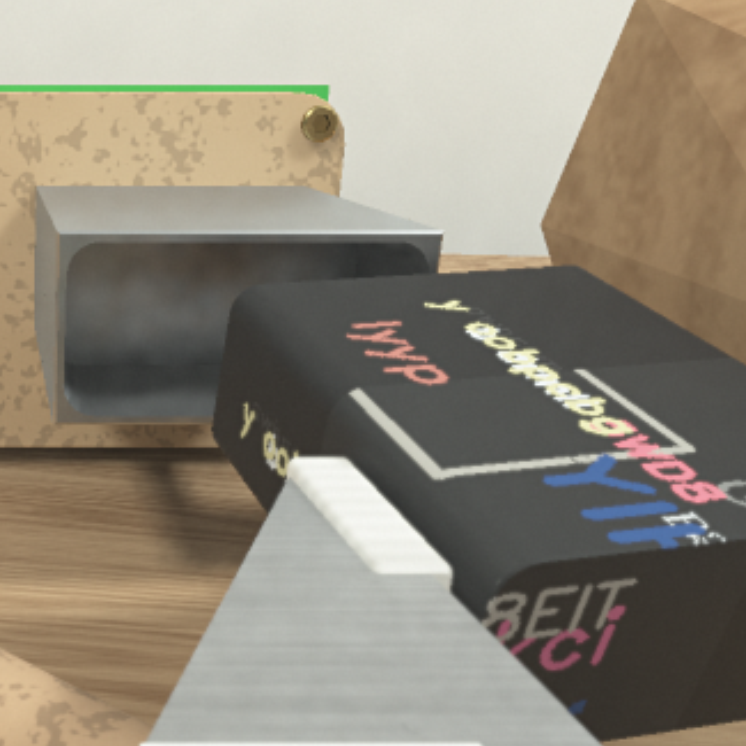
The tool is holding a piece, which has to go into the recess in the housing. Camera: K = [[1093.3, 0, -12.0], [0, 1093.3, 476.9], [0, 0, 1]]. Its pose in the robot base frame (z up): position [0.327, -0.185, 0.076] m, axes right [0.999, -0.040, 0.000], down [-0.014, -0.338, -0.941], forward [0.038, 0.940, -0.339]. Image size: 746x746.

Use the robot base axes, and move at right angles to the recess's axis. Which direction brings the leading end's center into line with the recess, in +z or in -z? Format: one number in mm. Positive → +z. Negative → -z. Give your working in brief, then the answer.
Move right ≈ -15.2 mm, along [1.00, -0.04, 0.00]
Move down in the image ≈ 0.4 mm, along [0.00, 0.00, -1.00]
z: -15.2 × 0.0 + 0.4 × -1.0 = -0.4 mm
So: -0.4
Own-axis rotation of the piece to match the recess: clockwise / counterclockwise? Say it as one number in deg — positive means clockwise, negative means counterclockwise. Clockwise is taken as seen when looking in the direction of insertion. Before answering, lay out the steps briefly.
Across its leading end, its midline runs from [378, 434] to [419, 273]
Matched to the recess, that would run from [378, 434] to [419, 273]
So it's rolled about 0°
So: 0
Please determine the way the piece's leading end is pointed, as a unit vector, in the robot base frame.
[-0.16, 0.96, 0.23]
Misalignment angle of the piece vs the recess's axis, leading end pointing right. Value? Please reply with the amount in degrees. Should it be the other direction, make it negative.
-11
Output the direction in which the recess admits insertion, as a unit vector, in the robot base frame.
[0.04, 1.00, 0.00]
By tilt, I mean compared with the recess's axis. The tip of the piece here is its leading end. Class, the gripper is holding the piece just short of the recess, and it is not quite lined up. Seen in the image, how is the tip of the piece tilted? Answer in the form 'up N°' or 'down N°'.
up 13°
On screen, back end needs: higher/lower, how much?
Higher, 13°
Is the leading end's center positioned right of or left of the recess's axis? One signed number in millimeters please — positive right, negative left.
15.2
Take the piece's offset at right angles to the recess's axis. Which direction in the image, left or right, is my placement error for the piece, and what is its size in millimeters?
Right, 15.2 mm
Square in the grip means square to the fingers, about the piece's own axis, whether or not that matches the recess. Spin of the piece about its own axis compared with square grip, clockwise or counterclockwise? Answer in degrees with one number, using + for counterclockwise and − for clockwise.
-1
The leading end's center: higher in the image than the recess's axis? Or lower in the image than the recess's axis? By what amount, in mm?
Higher, 0.4 mm
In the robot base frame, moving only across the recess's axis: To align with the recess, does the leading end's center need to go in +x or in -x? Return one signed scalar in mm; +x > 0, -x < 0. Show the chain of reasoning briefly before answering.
Move right ≈ -15.2 mm, along [1.00, -0.04, 0.00]
Move down in the image ≈ 0.4 mm, along [0.00, 0.00, -1.00]
x: -15.2 × 1.0 + 0.4 × 0.0 = -15.2 mm
So: -15.2
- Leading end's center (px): [398, 357]
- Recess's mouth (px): [243, 331]
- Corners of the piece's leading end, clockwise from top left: [233, 285], [594, 262], [540, 419], [207, 449]
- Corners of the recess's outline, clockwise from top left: [67, 241], [433, 241], [409, 416], [62, 416]
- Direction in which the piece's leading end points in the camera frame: [-0.20, -0.54, 0.82]
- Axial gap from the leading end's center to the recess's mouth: 16.9 mm
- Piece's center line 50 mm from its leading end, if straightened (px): [622, 506]
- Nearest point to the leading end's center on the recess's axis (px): [273, 360]
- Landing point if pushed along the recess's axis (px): [354, 328]
